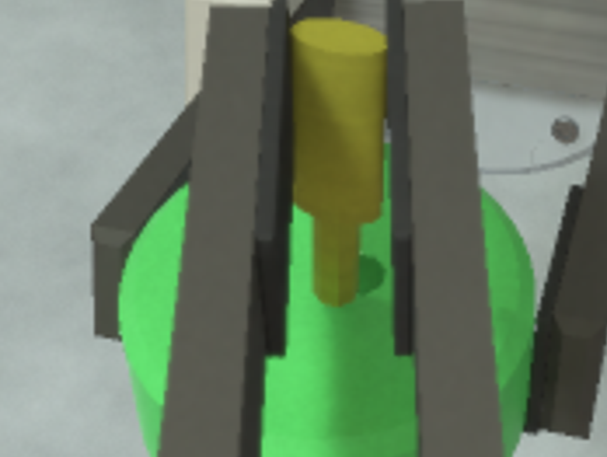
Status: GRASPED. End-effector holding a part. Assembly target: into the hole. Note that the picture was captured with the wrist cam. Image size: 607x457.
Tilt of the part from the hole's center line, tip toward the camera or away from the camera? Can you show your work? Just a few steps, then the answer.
If it were straight, the part would be seen about 39° from end-on
It's seen about 45° from end-on
Its tail end leans 45 - 39 = 6° away from the camera, so its tip points toward the camera
=> Toward

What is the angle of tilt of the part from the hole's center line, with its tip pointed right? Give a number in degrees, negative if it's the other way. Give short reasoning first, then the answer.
Tip at x=335, y=291
30 mm back along its center line: x=339, y=75
If it were straight, that would be at x=324, y=93
The difference has a component of 16.3 px right
At about 10.12 px/mm, that's 16.3 / 10.12 = 1.6 mm
Its tail end leans asin(1.6 / 30) = 3° that way, so its tip points left
=> -3

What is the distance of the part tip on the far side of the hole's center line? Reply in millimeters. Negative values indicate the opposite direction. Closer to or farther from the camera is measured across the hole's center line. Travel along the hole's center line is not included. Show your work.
Tip at x=335, y=291, hole at x=360, y=273
Gap along the axis ≈ 1.8 mm
Pushed straight in, it lands at x=336, y=301
Its miss has a component of 27.0 px toward the camera
Scale that way ≈ 6.98 px/mm
Offset = 27.0 / 6.98 = 3.9 mm
=> -3.9

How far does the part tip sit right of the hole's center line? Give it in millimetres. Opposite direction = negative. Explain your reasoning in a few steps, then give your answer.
Tip at x=335, y=291, hole at x=360, y=273
Gap along the axis ≈ 1.8 mm
Pushed straight in, it lands at x=336, y=301
Its miss has a component of 25.6 px left
Scale that way ≈ 8.87 px/mm
Offset = 25.6 / 8.87 = 2.9 mm
=> -2.9

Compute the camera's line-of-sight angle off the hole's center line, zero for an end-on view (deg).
40°

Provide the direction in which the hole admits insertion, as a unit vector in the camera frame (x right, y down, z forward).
[0.04, 0.77, 0.63]
